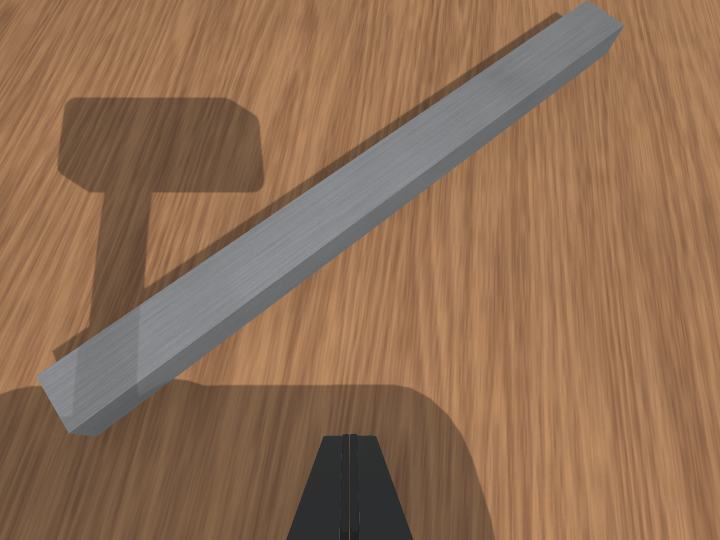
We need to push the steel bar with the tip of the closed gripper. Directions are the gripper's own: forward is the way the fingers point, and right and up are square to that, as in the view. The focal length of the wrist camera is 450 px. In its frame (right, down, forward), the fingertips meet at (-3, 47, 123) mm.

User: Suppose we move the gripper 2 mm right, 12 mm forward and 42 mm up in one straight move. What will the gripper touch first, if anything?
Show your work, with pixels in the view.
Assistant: Path of the gripper's tip: (349, 444) to (358, 285)
Height above the table: 5 mm to 25 mm
Nothing is in the way.
Answer: Nothing

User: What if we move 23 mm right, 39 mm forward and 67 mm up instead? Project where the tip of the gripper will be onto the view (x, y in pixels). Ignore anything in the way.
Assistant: (426, 177)
